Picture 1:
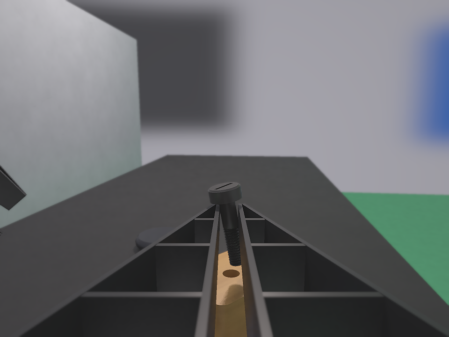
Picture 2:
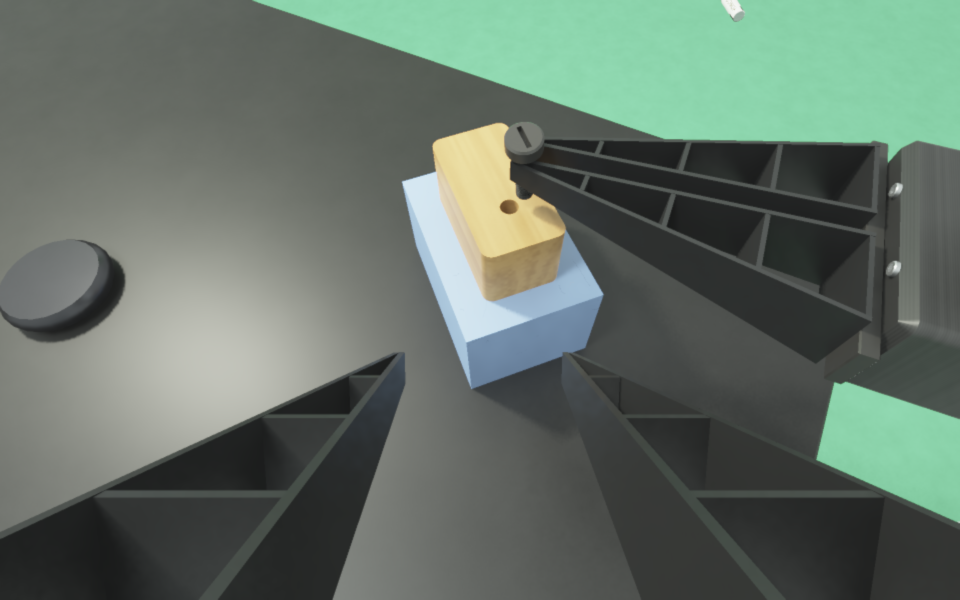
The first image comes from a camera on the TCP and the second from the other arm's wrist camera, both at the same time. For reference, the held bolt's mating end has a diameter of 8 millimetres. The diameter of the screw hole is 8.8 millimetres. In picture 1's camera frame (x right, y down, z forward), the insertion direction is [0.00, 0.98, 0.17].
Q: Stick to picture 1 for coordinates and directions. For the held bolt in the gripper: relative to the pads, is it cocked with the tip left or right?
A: Right
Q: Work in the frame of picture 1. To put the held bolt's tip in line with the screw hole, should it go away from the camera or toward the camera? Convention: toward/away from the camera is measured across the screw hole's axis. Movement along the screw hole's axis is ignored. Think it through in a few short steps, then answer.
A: Picture 1: tip at [237, 262], screw hole at [231, 273]
Picture 2: tip at [524, 192], screw hole at [509, 206]
Let g be the gap along the axis, d the offset away from picture 1's camera, and s the offset to the right in picture 1
s ≈ 3.2 mm
In picture 1 it looks 4.9 mm out along the axis: 0.89 g + 0.46 d = 4.9
In picture 2 it looks 6.5 mm across the axis (right is positive): -0.93 d + 0.36 s = 6.5
Solving: g = 8.5 mm, d = -5.8 mm
Final answer: Away
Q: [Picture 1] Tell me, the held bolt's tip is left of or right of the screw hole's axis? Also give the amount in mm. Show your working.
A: Tip at [237, 262], screw hole at [231, 273]
Gap along the axis ≈ 8.5 mm
Pushed straight in, it lands at [237, 279]
Its miss has a component of 6.5 px right
Scale that way ≈ 2.03 px/mm
Offset = 6.5 / 2.03 = 3.2 mm
Final answer: Right, 3.2 mm
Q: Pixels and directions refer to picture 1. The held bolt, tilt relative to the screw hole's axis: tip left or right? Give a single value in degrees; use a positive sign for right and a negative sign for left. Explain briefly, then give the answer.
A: Tip at [237, 262]
30 mm back along its center line: [226, 203]
If it were straight, that would be at [238, 202]
The difference has a component of 11.2 px left
At about 2.16 px/mm, that's 11.2 / 2.16 = 5.2 mm
Its top leans asin(5.2 / 30) = 10° that way, so its tip points right
Final answer: 10
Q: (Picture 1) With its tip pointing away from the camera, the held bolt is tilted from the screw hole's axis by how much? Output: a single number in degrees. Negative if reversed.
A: 1
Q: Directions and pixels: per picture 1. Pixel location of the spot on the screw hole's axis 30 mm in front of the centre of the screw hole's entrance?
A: [231, 215]
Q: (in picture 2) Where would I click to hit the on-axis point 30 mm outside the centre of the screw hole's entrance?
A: [510, 158]
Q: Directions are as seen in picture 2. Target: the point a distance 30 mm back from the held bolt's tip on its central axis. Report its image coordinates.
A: [524, 150]
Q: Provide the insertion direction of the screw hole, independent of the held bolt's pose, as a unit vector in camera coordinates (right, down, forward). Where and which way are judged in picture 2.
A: [0.03, 0.50, 0.86]
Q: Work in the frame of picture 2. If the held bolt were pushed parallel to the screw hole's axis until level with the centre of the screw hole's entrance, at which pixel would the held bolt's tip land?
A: [523, 205]
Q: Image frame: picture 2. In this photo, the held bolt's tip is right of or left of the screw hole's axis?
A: Right
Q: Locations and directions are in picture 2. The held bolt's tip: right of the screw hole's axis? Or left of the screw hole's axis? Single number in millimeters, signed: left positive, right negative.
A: -6.5
